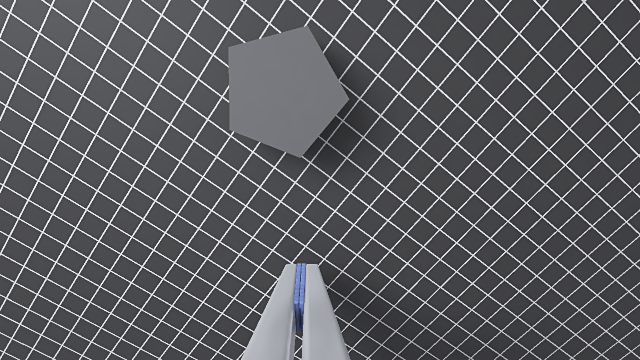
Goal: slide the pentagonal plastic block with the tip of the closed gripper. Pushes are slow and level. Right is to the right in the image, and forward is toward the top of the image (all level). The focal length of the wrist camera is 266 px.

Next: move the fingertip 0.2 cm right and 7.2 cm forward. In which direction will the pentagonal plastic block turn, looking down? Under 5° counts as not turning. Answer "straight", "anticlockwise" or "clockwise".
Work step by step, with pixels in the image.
The push goes from [302, 276] to [303, 118].
In the image, it goes mostly up.
The center of mass is at [285, 95].
The push's line passes right of the center of mass.
Pushing up, right of the center of mass, turns it counterclockwise.
Answer: anticlockwise

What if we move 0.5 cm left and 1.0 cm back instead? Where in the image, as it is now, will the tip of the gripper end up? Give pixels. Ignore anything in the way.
[291, 295]

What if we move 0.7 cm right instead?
[316, 276]
